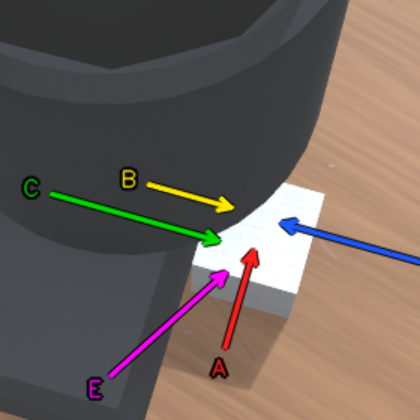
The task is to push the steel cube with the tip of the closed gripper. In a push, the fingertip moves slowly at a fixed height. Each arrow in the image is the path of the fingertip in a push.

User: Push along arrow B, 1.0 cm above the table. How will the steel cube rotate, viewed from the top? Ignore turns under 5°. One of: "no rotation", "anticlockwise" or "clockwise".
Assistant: clockwise
